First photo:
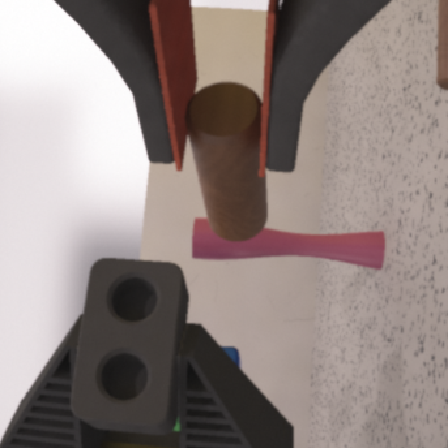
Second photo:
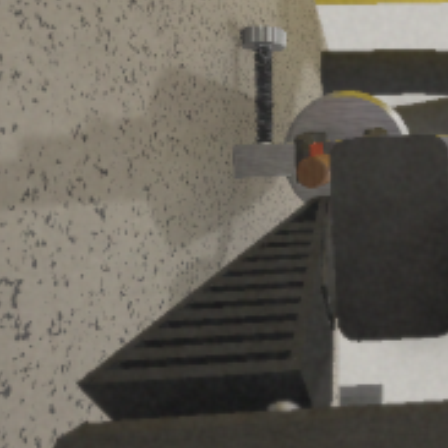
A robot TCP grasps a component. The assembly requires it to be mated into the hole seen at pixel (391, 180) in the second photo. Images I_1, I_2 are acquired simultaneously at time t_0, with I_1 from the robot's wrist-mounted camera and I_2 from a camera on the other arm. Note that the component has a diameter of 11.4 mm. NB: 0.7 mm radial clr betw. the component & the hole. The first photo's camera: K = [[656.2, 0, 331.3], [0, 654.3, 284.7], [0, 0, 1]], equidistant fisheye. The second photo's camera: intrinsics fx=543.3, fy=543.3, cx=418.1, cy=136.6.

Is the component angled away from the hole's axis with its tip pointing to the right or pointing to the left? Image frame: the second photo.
left
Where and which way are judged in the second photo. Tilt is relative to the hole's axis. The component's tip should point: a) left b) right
b
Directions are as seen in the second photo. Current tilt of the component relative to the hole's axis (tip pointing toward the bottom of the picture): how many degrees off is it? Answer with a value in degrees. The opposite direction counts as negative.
0
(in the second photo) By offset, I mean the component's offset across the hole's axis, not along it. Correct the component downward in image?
No
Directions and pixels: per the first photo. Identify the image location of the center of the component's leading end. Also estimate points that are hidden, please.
(237, 216)
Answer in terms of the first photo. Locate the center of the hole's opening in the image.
(133, 297)
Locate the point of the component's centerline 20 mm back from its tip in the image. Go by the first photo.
(230, 162)
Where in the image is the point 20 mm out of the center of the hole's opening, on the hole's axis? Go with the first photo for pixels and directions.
(120, 271)
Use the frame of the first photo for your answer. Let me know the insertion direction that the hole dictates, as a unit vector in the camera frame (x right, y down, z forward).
[-0.12, 0.34, 0.93]
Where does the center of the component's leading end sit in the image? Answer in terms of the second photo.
(311, 172)
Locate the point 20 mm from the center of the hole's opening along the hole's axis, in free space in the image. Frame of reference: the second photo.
(392, 174)
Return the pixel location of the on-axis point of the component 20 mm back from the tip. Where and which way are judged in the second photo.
(322, 169)
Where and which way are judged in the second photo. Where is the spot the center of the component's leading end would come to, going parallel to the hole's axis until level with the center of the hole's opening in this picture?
(275, 188)
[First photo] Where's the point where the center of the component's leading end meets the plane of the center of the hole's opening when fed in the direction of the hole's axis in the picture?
(241, 308)
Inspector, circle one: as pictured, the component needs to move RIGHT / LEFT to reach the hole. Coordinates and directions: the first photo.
Left
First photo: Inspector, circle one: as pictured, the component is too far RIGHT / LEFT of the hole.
Right
